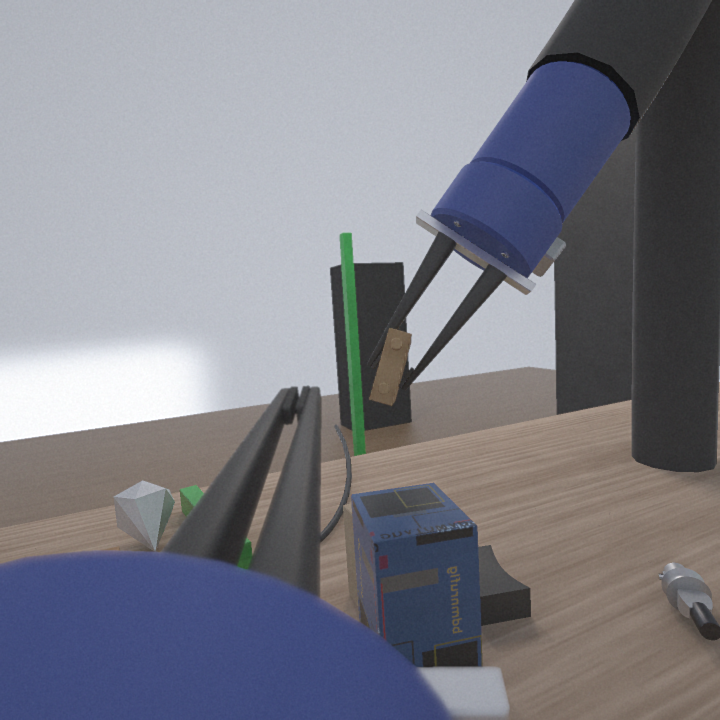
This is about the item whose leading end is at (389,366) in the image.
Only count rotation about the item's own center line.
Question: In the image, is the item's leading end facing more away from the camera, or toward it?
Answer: toward
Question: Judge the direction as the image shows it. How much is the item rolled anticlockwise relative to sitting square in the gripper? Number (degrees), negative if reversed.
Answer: 19
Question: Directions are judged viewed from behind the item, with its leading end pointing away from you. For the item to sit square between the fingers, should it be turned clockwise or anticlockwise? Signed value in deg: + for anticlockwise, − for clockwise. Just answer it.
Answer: 19
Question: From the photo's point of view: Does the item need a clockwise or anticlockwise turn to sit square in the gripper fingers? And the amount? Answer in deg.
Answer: clockwise, 19°
